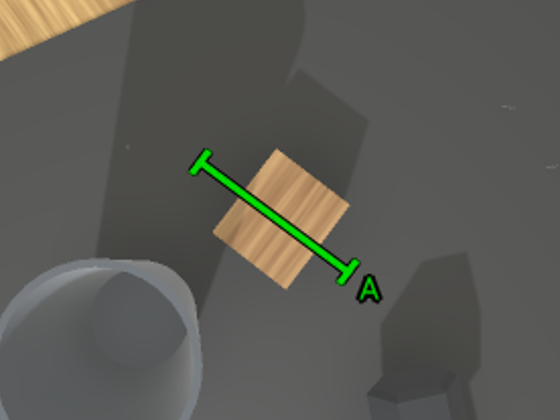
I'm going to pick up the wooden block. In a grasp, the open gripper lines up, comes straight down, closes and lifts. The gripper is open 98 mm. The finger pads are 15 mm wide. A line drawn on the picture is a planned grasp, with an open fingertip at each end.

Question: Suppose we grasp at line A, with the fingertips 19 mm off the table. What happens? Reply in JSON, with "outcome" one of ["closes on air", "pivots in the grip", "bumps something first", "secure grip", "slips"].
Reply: {"outcome": "secure grip"}
